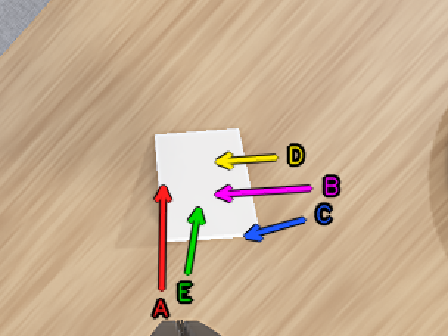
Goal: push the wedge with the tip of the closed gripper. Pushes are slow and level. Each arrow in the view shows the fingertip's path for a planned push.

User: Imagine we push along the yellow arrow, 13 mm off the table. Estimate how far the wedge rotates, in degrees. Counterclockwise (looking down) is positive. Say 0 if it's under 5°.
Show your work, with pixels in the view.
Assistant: The push goes from (275, 157) to (218, 161).
In the view, it goes mostly left.
The center of mass is at (203, 194).
The push's line passes above the center of mass.
Pushing left, above the center of mass, turns it counterclockwise.
Answer: 21
